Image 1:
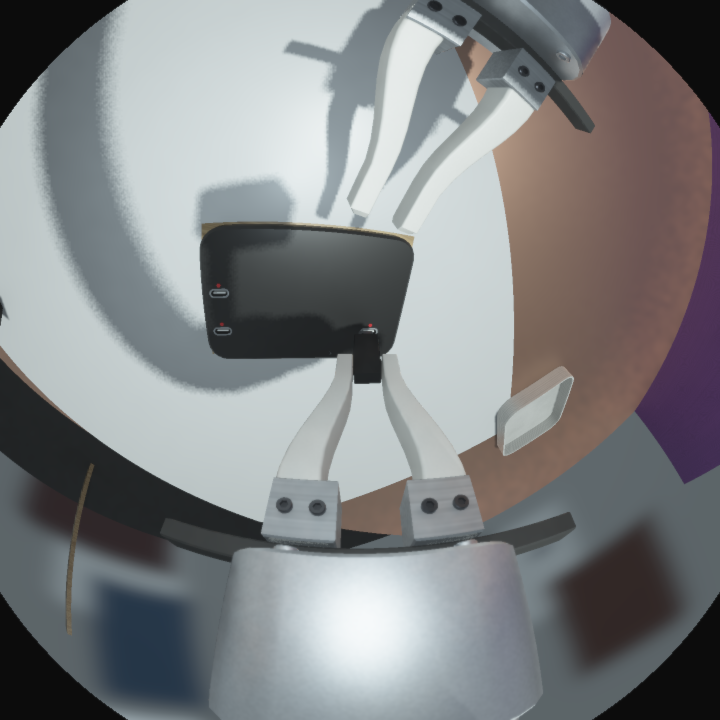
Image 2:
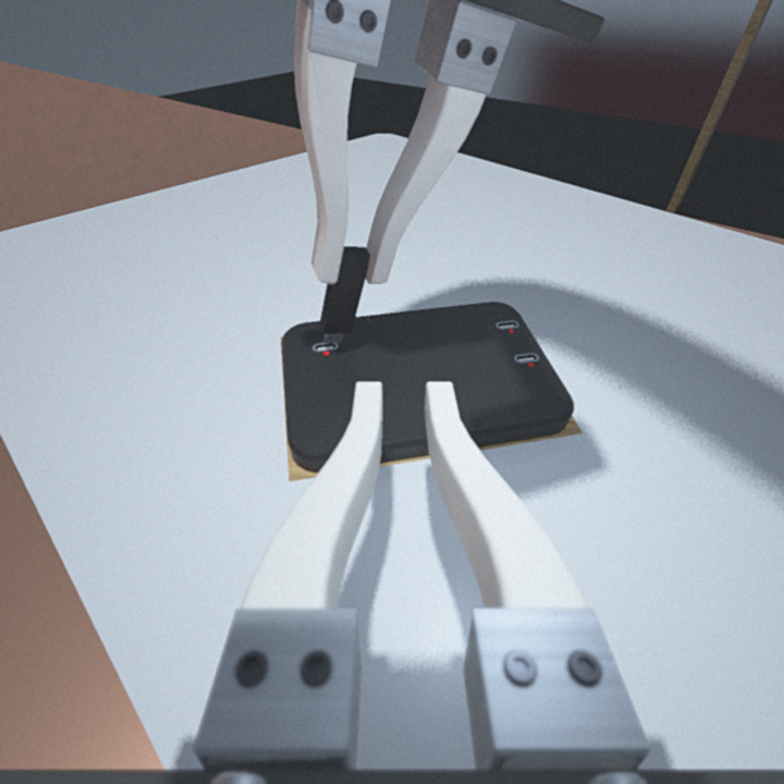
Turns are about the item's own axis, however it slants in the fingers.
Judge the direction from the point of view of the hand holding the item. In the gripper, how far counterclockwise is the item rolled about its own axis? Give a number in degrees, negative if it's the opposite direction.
2
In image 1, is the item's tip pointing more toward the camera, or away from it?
Away
